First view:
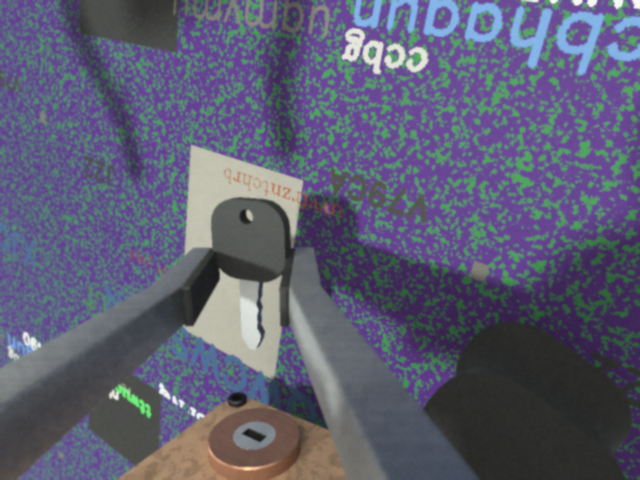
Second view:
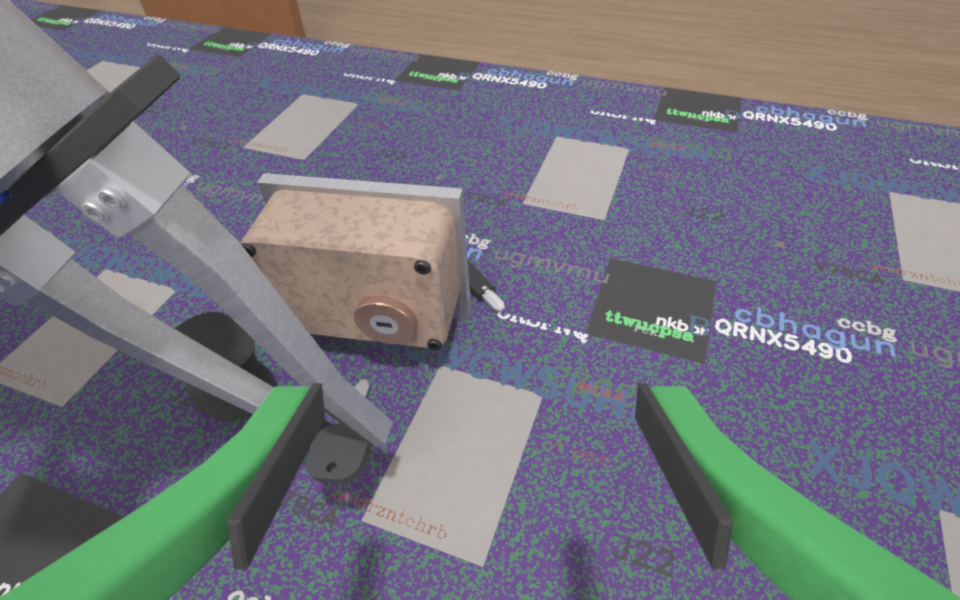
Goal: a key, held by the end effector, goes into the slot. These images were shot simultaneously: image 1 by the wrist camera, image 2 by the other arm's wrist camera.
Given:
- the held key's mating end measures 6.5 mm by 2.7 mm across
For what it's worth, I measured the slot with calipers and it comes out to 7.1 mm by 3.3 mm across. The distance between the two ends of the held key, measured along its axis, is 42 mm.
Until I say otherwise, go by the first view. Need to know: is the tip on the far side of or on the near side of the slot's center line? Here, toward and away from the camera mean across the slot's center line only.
Far side

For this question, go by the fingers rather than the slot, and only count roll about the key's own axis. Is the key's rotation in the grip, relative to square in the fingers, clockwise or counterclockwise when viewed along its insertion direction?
Clockwise
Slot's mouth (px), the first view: [254, 435]
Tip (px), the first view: [254, 346]
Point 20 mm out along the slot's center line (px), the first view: [251, 375]
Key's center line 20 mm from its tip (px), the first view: [252, 280]
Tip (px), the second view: [365, 381]
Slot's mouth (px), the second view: [384, 324]
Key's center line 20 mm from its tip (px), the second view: [349, 425]
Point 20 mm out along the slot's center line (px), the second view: [370, 362]
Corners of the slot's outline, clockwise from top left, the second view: [375, 321], [391, 323], [392, 328], [376, 326]
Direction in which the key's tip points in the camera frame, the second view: [0.17, -0.74, 0.65]
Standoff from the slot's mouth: 28.0 mm
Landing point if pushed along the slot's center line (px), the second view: [384, 327]
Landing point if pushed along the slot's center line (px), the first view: [258, 431]

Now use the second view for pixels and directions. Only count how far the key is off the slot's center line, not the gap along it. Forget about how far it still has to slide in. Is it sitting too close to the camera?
No

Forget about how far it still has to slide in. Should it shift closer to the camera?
Yes
